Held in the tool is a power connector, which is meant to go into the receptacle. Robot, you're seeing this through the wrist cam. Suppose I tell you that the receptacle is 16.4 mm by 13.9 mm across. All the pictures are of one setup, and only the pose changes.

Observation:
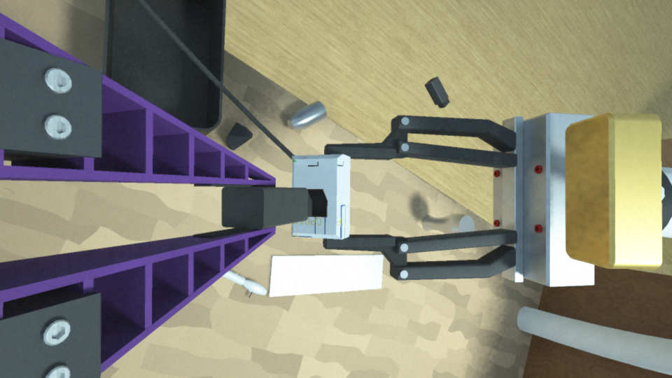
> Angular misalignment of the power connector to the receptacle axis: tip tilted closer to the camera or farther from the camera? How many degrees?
closer, 3 deg
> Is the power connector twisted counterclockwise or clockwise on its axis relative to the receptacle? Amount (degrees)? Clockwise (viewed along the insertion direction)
0 deg
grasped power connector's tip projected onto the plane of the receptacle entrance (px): (306, 202)

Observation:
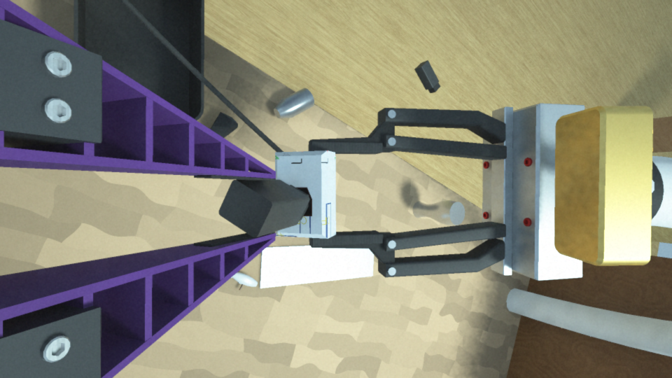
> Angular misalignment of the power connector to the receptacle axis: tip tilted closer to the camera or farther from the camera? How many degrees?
0 deg
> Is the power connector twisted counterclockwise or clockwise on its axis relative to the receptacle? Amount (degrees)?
clockwise, 29 deg
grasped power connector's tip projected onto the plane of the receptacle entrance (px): (296, 200)
